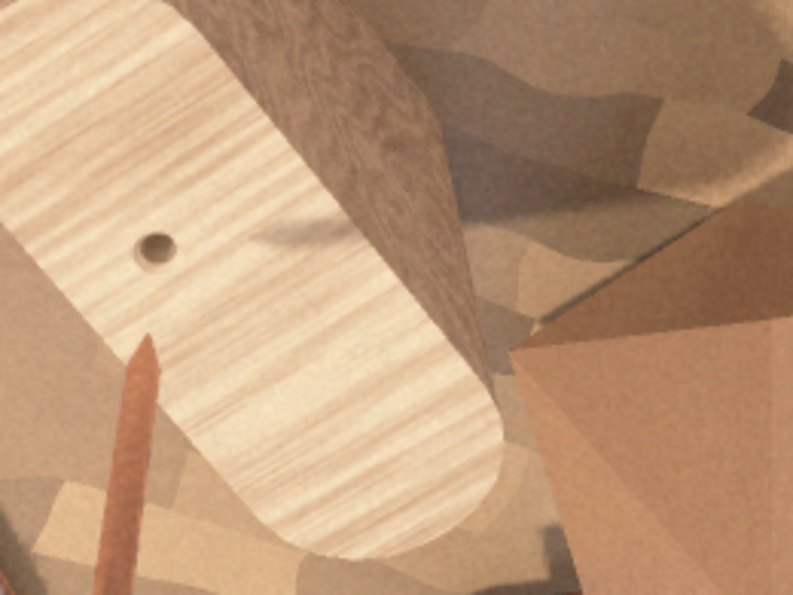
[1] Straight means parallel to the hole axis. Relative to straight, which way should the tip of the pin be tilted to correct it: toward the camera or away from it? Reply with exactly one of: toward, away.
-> away
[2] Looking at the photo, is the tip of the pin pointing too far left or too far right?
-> It's pointing too far right.
